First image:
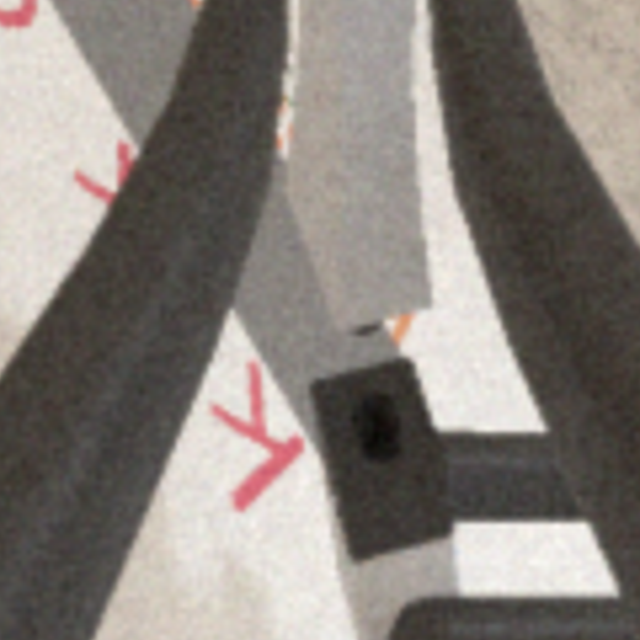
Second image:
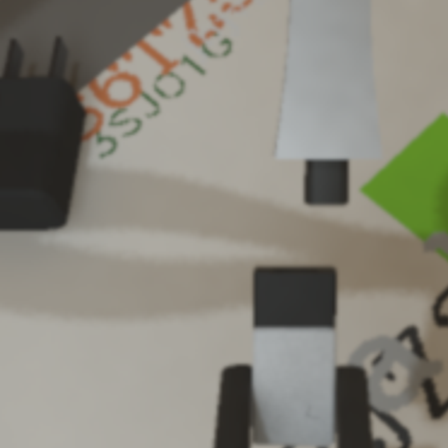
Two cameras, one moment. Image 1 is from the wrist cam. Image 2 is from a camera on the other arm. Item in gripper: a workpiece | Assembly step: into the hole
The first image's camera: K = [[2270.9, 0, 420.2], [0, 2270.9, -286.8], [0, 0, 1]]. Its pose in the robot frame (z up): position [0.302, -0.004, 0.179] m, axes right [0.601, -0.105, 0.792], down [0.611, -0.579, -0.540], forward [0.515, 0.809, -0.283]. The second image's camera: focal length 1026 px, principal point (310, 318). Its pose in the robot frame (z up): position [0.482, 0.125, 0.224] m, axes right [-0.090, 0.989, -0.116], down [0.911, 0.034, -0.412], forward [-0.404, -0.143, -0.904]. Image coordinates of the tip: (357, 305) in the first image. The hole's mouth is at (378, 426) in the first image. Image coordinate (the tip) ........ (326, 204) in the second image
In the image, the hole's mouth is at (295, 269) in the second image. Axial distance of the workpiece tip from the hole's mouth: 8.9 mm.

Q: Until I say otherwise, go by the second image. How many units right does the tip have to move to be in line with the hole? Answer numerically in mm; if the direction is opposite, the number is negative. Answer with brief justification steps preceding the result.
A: Tip at (326, 204), hole at (295, 269)
Gap along the axis ≈ 8.9 mm
Pushed straight in, it lands at (325, 270)
Its miss has a component of 30.2 px right
Scale that way ≈ 7.29 px/mm
Offset = 30.2 / 7.29 = 4.1 mm
Answer: -4.1
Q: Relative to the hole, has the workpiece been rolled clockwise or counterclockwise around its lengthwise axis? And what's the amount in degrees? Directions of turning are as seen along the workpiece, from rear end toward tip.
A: counterclockwise, 3 deg
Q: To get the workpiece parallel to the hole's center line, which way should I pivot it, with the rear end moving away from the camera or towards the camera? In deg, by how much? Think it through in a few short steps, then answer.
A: If it were straight, the workpiece would be seen about 87° from end-on
It's seen about 83° from end-on
Its rear end leans 87 - 83 = 4° towards the camera, so its tip points away from the camera
Answer: away, 4 deg
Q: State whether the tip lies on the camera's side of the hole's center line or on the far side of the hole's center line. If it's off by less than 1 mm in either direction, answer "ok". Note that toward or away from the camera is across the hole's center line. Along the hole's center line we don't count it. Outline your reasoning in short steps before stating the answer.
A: The second image: tip at (326, 204), hole at (295, 269)
The first image: tip at (357, 305), hole at (378, 426)
Let g be the gap along the axis, d the offset away from the second image's camera, and s the offset to the right in the second image
s ≈ 4.1 mm
In the second image it looks 8.9 mm out along the axis: 0.99 g + 0.11 d = 8.9
In the first image it looks -0.4 mm across the axis (right is positive): -0.99 d - 0.13 s = -0.4
Solving: g = 9.0 mm, d = -0.1 mm
Answer: ok
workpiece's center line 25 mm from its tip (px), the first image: (354, 56)
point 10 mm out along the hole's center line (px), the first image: (367, 340)
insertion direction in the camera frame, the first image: [0.07, 0.81, 0.59]
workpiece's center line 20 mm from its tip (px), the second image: (328, 52)
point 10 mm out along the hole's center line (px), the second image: (295, 196)
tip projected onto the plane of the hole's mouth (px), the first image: (367, 382)
